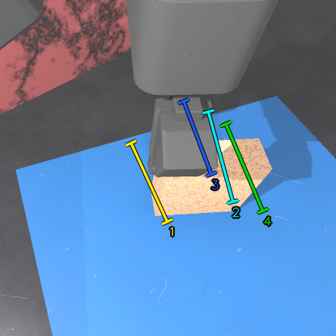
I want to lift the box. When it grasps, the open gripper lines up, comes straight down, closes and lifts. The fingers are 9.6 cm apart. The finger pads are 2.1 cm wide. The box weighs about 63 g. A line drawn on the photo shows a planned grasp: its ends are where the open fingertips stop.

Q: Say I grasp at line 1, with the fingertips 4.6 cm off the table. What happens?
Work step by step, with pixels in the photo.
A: Open fingertips: [131, 143] and [167, 221]
Way in: clear.
The fingers overlap it by 3.7 cm from their tips.
They meet a corner or a slope.
That's too steep for friction to hold.
Answer: It slips out as the fingers close.
